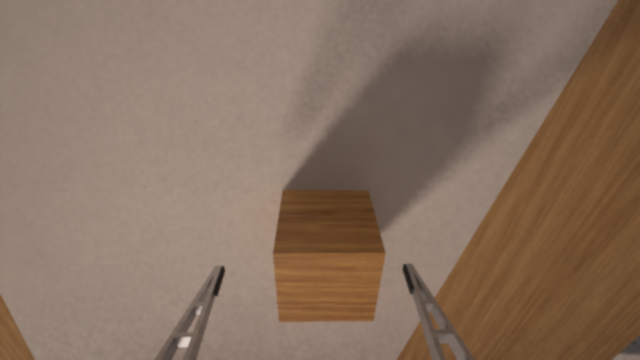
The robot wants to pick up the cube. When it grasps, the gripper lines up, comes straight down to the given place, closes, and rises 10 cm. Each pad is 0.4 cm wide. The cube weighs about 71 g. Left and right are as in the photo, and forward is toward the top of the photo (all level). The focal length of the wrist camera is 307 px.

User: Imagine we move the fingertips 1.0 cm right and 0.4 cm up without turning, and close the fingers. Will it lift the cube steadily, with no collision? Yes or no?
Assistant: Yes

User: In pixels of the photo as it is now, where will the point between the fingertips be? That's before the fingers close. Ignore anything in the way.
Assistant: [333, 273]

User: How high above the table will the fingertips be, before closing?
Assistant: 4.0 cm

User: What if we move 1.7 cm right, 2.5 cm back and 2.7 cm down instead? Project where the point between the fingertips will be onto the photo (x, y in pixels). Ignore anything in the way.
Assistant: [342, 261]
